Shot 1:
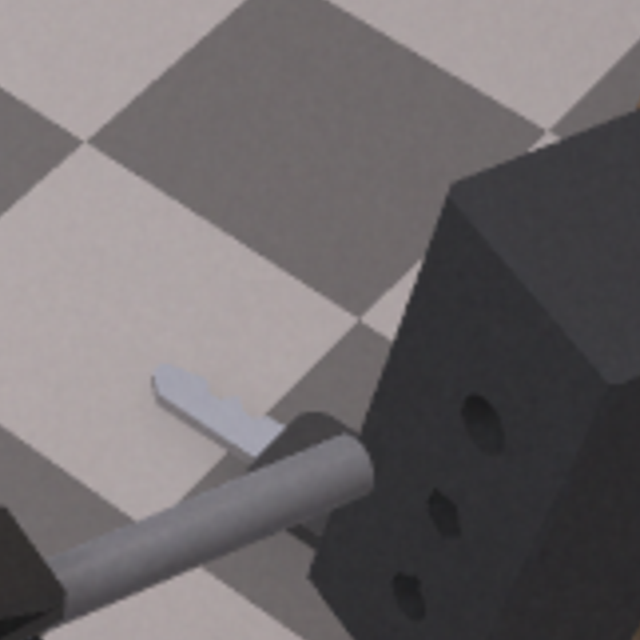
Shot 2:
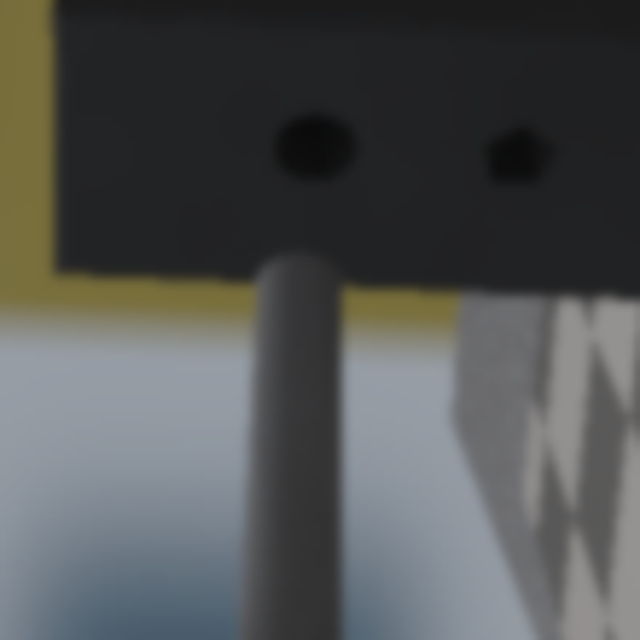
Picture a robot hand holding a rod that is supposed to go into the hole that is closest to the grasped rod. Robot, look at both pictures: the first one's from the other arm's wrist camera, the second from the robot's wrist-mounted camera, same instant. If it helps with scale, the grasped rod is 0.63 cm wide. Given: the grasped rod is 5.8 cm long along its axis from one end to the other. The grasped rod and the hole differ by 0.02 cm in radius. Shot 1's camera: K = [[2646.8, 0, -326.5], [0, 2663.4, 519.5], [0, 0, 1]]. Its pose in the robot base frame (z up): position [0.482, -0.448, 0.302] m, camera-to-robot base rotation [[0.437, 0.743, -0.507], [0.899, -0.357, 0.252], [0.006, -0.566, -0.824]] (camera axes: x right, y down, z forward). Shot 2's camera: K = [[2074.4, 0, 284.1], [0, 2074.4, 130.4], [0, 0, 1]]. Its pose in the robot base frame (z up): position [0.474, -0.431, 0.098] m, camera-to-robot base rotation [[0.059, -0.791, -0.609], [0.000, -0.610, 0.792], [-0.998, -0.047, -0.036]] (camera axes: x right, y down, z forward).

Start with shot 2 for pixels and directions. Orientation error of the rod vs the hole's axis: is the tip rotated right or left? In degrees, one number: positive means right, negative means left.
1
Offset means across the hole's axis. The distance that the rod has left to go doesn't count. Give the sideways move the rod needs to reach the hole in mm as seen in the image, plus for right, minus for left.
+1 mm
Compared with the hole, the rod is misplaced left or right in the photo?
Left
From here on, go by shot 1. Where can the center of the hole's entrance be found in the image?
(483, 425)
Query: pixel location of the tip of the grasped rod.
(354, 464)
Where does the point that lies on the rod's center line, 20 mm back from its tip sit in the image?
(183, 537)
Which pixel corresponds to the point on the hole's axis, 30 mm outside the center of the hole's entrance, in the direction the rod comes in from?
(228, 533)
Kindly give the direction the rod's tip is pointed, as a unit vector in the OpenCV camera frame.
[0.89, -0.35, 0.28]
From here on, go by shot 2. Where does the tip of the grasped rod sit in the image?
(300, 287)
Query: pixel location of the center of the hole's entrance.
(315, 148)
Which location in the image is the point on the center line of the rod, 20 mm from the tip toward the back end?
(294, 494)
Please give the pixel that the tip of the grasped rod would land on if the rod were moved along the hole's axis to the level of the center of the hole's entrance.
(299, 157)
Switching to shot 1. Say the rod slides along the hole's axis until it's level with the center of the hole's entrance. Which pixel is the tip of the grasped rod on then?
(480, 411)
